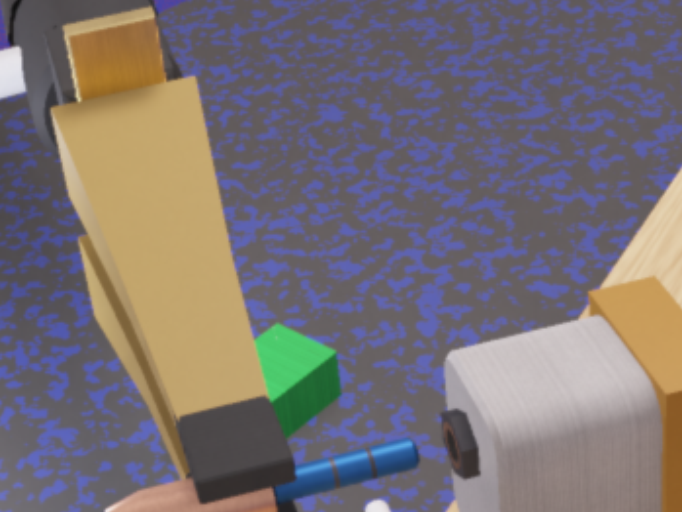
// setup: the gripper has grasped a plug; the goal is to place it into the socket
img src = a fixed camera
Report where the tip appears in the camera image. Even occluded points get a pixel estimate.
(416, 451)

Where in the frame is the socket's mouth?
(452, 445)

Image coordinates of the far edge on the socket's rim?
(448, 446)

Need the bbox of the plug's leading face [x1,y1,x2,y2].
[412, 440, 419, 463]

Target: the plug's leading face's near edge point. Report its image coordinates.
(418, 451)

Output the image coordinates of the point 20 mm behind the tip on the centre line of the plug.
(318, 476)

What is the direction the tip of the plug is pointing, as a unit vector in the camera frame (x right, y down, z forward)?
[0.97, -0.22, 0.12]

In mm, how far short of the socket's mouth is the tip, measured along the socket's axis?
7 mm

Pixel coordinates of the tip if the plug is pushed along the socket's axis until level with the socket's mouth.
(451, 442)

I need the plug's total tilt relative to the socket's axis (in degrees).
1
